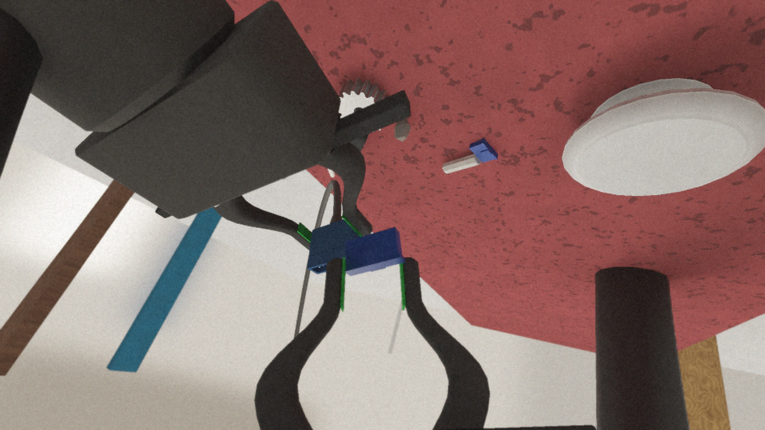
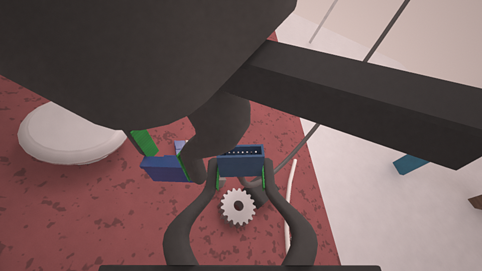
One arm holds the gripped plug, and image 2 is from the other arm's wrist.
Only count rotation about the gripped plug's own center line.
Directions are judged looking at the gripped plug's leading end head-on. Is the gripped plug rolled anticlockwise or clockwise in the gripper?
clockwise
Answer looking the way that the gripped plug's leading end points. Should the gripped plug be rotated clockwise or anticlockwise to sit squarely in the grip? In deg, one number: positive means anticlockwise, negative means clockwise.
-24
